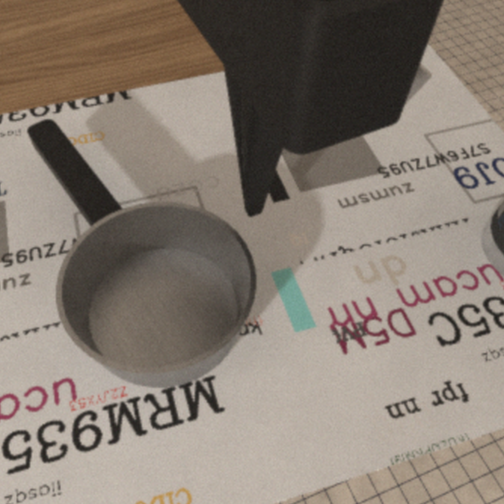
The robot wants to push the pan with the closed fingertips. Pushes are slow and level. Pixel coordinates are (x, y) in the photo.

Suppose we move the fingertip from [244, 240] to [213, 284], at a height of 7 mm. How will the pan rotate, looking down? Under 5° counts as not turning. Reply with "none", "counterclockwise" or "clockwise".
clockwise

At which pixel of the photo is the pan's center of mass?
[153, 289]

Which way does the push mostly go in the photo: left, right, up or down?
down
